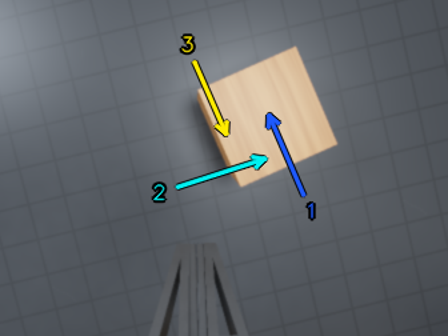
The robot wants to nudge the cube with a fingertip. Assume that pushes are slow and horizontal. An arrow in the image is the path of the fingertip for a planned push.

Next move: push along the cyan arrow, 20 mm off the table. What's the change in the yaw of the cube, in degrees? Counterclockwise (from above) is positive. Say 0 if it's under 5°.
30

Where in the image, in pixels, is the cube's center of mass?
(258, 118)

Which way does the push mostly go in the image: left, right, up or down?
right

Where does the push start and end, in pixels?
From (177, 187) to (264, 158)
